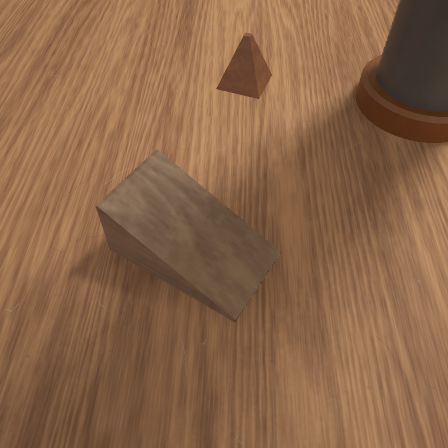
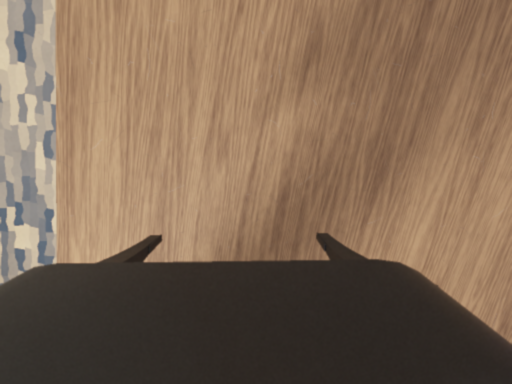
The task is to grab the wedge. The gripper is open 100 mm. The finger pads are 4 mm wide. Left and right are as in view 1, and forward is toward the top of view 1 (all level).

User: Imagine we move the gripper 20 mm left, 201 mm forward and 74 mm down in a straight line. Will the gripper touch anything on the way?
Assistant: No
